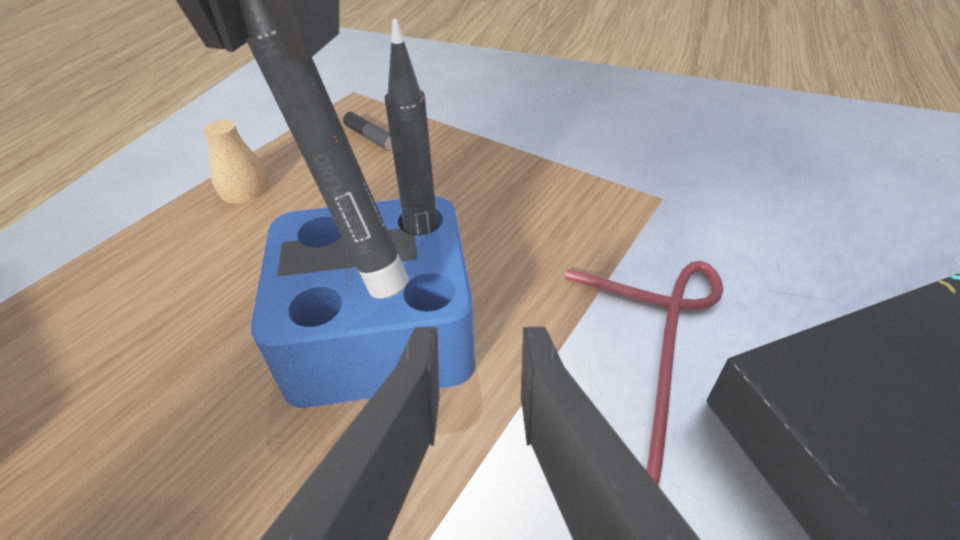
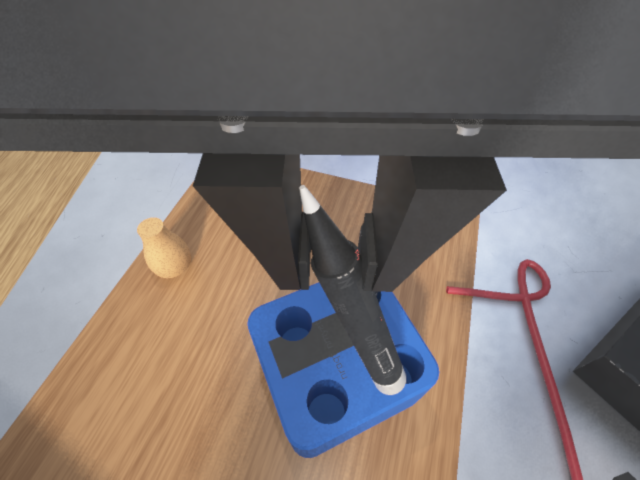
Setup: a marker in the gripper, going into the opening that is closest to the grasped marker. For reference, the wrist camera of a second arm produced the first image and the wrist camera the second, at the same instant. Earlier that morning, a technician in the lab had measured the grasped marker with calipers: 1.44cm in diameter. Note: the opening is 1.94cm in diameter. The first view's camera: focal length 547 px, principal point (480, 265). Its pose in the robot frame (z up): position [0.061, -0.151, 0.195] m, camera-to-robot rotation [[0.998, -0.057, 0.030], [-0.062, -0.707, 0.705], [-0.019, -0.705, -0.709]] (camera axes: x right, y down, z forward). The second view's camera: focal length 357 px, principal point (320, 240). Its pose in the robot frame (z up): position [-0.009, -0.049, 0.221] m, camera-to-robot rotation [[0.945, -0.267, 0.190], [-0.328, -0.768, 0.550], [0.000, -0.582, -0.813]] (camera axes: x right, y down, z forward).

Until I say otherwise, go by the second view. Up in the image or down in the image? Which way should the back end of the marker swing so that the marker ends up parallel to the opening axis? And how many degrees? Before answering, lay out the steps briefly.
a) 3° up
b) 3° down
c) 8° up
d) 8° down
Lower end at (390, 379)
50 mm back along its center line: (364, 323)
If it were straight, that would be at (413, 340)
The difference has a component of 19.6 px up in the image
At about 2.8 px/mm, that's 19.6 / 2.8 = 7.0 mm
Its back end leans asin(7.0 / 50) = 8° that way, so its lower end points down in the image
Final answer: d

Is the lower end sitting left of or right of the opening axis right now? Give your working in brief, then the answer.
Lower end at (390, 379), opening at (404, 363)
Gap along the axis ≈ 10.7 mm
Pushed straight in, it lands at (386, 385)
Its miss has a component of 20.5 px left
Scale that way ≈ 2.07 px/mm
Offset = 20.5 / 2.07 = 9.9 mm
Final answer: left

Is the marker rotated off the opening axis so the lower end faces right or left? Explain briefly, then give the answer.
Lower end at (390, 379)
50 mm back along its center line: (364, 323)
If it were straight, that would be at (413, 340)
The difference has a component of 45.4 px left
At about 2.89 px/mm, that's 45.4 / 2.89 = 15.7 mm
Its back end leans asin(15.7 / 50) = 18° that way, so its lower end points right
Final answer: right

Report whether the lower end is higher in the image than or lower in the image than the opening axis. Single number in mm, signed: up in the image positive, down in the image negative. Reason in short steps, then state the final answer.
Lower end at (390, 379), opening at (404, 363)
Gap along the axis ≈ 10.7 mm
Pushed straight in, it lands at (386, 385)
Its miss has a component of 22.2 px down in the image
Scale that way ≈ 2.15 px/mm
Offset = 22.2 / 2.15 = 10.3 mm
Final answer: -10.3
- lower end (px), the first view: (390, 287)
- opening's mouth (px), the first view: (429, 291)
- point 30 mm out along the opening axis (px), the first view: (421, 231)
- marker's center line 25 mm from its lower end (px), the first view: (362, 226)
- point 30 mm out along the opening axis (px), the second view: (418, 341)
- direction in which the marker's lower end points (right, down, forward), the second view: [0.31, 0.66, 0.68]
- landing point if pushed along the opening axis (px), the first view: (394, 307)

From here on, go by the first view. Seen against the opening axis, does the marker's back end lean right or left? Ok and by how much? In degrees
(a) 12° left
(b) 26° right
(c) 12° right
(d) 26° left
a

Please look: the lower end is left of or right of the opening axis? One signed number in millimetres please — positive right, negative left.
-13.6

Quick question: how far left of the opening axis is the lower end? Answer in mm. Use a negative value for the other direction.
+13.6
